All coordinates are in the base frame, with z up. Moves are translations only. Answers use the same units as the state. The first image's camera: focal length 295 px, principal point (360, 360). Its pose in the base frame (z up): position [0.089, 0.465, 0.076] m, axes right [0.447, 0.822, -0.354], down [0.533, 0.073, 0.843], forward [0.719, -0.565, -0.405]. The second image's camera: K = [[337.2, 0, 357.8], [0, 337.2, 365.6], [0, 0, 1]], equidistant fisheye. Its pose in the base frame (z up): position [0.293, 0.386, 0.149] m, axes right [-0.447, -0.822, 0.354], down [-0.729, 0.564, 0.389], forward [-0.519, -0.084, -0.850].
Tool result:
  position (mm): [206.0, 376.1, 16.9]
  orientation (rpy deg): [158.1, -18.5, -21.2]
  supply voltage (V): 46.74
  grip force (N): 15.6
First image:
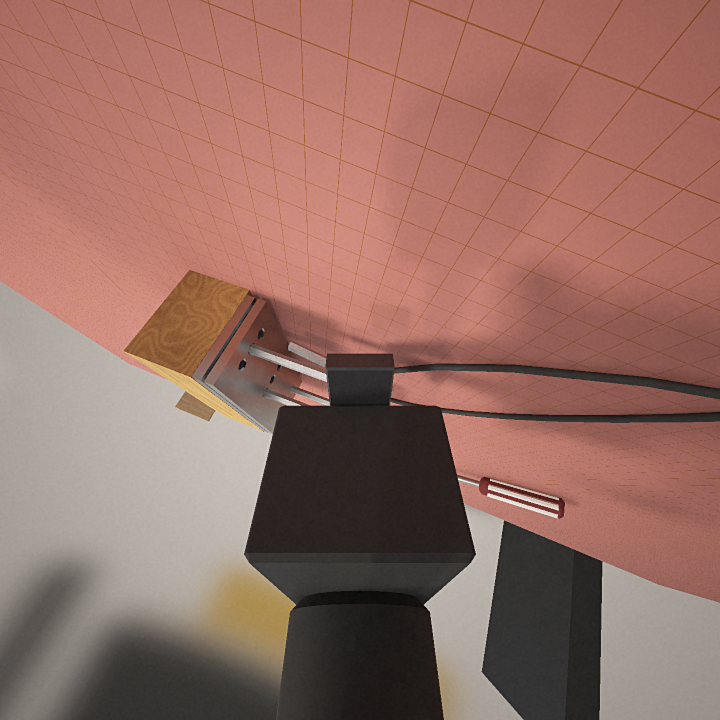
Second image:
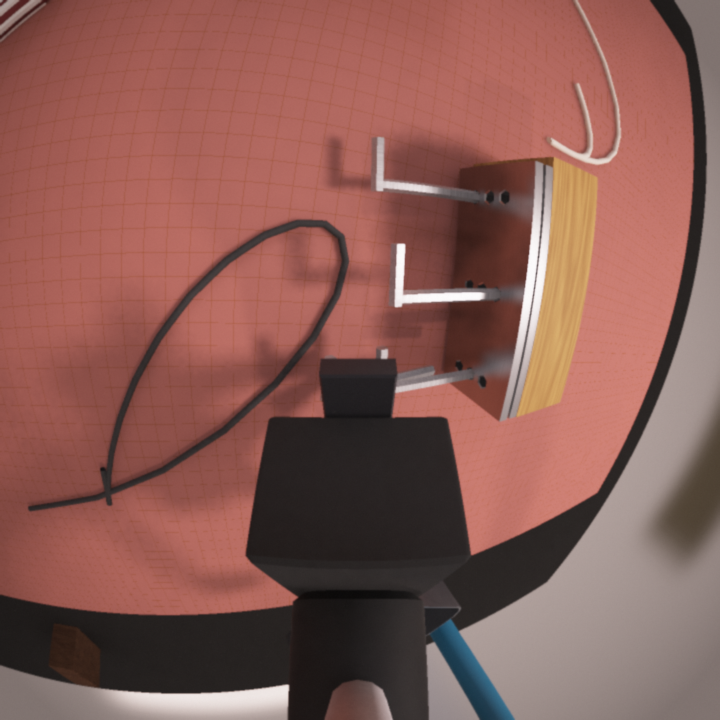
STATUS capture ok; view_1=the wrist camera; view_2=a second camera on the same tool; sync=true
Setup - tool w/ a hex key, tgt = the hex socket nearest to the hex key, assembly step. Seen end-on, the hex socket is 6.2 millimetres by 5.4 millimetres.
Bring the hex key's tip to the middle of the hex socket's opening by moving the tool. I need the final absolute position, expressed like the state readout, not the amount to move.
[196.5, 360.9, 16.8]
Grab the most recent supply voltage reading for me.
46.74 V
